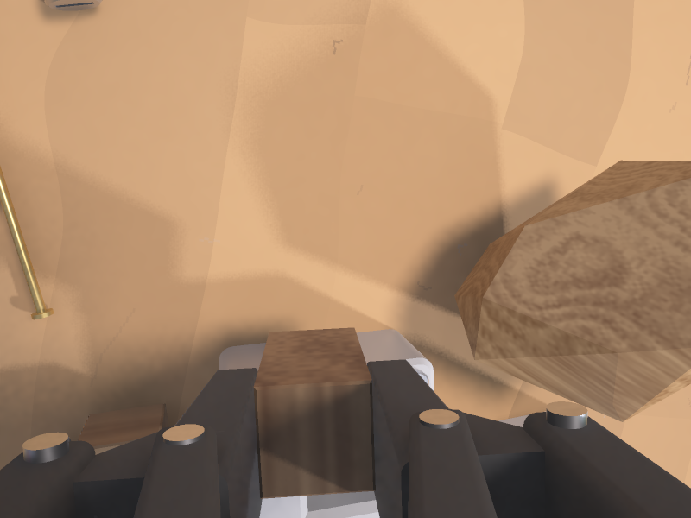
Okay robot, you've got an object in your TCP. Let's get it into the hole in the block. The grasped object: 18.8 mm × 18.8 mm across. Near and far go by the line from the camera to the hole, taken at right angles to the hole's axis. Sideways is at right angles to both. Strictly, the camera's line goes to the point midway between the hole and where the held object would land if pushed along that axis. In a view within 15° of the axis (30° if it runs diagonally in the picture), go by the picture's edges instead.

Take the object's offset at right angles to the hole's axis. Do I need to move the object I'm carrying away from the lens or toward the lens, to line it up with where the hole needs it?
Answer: I need to move it away from the lens.
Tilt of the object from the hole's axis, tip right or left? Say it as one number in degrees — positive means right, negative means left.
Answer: +7
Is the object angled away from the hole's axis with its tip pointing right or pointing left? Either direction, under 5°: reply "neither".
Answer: Right
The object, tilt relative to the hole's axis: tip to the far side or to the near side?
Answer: Far side
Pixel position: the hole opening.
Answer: [349, 471]
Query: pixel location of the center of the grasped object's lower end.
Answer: [313, 370]
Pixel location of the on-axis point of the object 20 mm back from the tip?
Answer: [314, 402]
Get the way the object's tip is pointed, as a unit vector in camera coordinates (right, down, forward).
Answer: [-0.06, -0.12, 0.99]
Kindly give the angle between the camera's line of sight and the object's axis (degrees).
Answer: 18°
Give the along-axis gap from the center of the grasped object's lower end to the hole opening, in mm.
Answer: 2.3 mm
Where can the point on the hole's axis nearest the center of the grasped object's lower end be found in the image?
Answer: [351, 476]
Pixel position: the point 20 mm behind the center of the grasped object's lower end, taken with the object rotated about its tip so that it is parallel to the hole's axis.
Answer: [332, 408]
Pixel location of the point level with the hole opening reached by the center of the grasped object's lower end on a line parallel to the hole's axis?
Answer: [312, 366]
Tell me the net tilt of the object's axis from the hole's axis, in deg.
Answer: 10°
